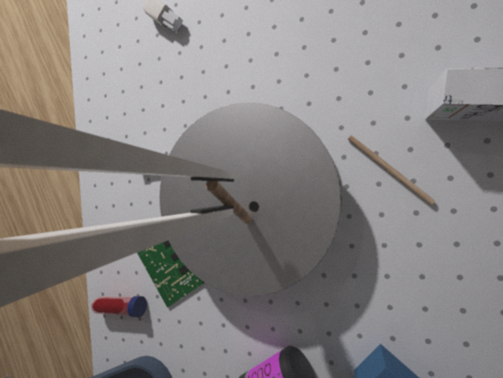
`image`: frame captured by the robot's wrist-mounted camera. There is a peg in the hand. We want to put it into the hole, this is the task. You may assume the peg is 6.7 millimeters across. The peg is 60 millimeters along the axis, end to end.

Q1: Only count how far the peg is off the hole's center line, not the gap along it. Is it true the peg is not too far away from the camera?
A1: No
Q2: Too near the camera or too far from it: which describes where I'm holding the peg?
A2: Too far from it.
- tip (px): (247, 219)
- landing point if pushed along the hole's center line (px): (248, 218)
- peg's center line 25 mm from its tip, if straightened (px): (233, 224)
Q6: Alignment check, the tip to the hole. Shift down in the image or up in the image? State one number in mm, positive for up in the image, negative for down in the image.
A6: 7.2
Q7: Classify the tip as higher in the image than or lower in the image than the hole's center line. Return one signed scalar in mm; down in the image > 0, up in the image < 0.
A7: 7.2
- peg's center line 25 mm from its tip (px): (235, 207)
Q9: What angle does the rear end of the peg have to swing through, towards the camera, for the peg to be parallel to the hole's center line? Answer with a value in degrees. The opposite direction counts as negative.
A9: -7.6
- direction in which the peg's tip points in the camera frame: [0.28, 0.38, 0.88]
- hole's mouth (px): (253, 206)
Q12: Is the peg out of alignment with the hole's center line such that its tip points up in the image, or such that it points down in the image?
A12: down
